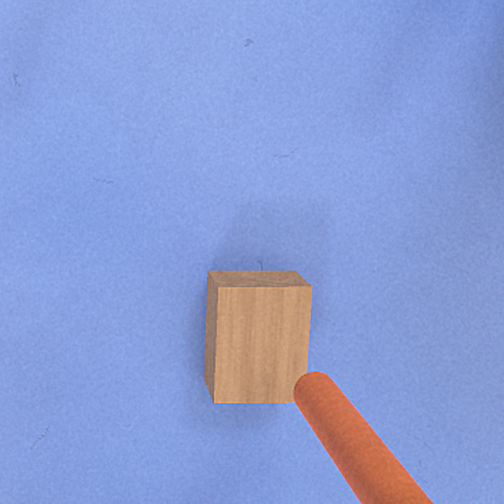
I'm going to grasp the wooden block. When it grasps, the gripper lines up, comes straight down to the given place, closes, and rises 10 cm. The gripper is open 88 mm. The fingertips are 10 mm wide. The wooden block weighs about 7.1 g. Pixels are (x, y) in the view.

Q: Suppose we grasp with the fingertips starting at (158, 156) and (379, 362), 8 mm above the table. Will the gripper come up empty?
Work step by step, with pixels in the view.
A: Way in: clear.
The fingers overlap it by 6 mm from their tips.
They meet a corner or a slope.
That's too steep for friction to hold.
Answer: Yes
